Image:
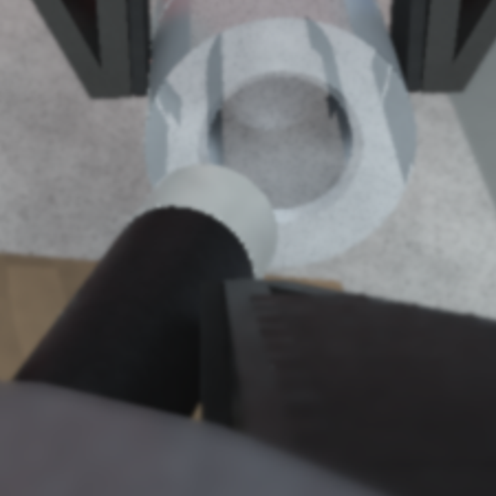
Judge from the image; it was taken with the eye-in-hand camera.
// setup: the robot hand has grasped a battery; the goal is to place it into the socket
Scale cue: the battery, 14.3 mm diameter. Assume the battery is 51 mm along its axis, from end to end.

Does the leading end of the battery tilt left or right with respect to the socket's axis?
right
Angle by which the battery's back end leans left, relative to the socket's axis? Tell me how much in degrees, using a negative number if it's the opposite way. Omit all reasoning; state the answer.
+15
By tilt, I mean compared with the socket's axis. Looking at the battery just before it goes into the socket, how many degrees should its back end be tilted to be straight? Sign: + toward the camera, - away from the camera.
-4°
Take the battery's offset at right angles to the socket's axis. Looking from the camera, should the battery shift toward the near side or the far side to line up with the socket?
Far side
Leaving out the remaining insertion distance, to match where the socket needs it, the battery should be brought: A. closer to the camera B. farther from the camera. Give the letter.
B
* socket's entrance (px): [280, 149]
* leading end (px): [211, 227]
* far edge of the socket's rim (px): [284, 213]
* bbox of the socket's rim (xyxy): [208, 81, 353, 213]
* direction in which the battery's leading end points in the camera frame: [0.25, -0.48, 0.84]
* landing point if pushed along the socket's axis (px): [209, 132]
